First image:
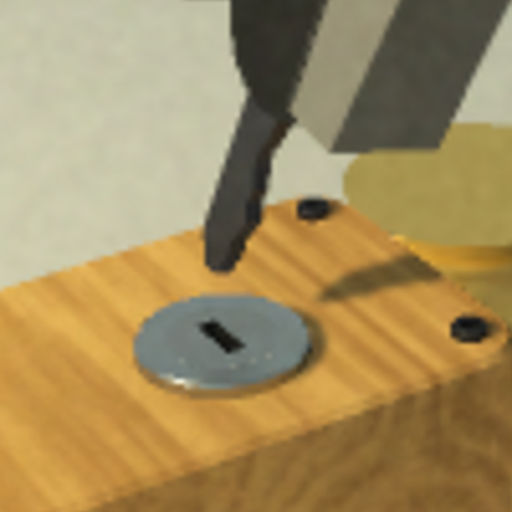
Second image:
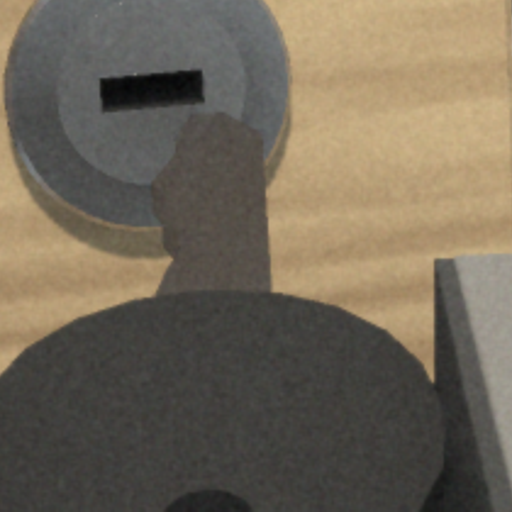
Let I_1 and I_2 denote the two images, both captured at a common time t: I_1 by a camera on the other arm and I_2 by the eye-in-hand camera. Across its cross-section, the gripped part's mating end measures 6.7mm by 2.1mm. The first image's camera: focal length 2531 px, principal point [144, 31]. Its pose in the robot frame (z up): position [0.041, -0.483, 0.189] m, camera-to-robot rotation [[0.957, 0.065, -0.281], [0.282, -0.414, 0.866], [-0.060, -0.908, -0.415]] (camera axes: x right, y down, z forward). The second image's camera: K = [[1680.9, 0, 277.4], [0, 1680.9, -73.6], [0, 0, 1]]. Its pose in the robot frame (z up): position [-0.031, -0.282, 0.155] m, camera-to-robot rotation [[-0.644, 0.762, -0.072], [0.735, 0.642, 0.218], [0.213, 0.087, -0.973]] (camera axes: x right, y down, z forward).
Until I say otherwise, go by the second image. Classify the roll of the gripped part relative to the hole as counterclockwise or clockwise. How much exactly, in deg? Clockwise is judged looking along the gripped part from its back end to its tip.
counterclockwise, 1°
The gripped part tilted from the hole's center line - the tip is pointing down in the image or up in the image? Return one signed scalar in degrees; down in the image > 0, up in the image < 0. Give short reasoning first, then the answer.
Tip at [208, 127]
30 mm back along its center line: [208, 433]
If it were straight, that would be at [321, 261]
The difference has a component of 175.1 px down in the image
At about 21.15 px/mm, that's 175.1 / 21.15 = 8.3 mm
Its back end leans asin(8.3 / 30) = 16° that way, so its tip points up in the image
Final answer: -16
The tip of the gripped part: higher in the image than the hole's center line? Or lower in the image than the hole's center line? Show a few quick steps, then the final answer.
Tip at [208, 127], hole at [152, 90]
Gap along the axis ≈ 6.8 mm
Pushed straight in, it lands at [190, 107]
Its miss has a component of 18.0 px down in the image
Scale that way ≈ 14.78 px/mm
Offset = 18.0 / 14.78 = 1.2 mm
Final answer: lower
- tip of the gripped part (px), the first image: [217, 269]
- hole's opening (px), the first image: [221, 336]
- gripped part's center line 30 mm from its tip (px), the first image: [298, 29]
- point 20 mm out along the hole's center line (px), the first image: [212, 173]
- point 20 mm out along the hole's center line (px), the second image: [203, 157]
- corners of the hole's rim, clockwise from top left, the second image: [99, 78], [202, 68], [204, 103], [101, 113]
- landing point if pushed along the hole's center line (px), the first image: [220, 323]
